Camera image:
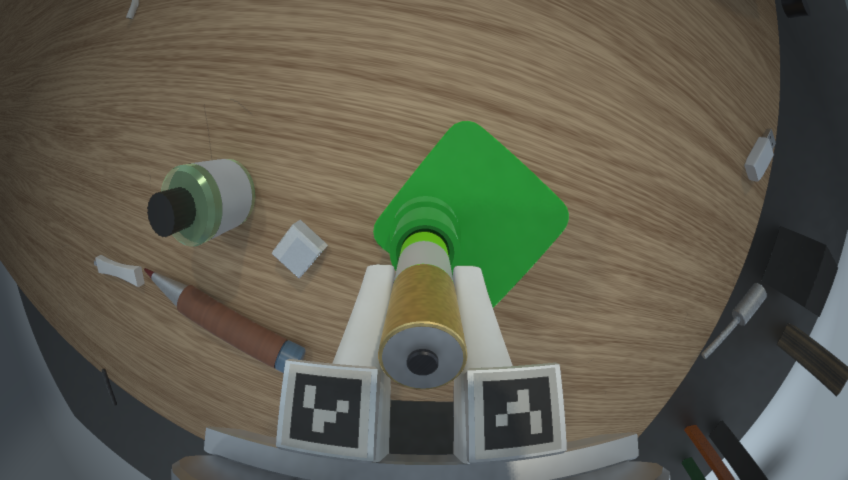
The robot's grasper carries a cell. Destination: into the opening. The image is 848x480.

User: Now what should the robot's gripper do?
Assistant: It's lined up and straight, so push it straight in.
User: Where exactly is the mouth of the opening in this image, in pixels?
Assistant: [425, 253]
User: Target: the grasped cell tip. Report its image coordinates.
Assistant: [424, 254]
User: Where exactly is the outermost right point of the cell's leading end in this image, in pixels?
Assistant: [447, 254]
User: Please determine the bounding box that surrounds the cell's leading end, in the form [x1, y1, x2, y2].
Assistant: [400, 231, 447, 275]
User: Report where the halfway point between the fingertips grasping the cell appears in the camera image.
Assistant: [423, 270]
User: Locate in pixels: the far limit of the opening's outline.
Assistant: [424, 276]
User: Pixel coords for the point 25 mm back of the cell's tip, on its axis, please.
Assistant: [423, 290]
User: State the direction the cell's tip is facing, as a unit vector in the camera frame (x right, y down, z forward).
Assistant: [0.01, -0.29, 0.96]
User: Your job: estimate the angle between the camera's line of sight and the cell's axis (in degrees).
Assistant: 20
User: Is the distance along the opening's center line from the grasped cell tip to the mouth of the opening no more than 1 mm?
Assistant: yes
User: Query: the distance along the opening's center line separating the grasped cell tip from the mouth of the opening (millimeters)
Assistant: 0.2
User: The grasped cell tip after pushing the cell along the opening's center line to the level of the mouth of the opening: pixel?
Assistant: [424, 254]
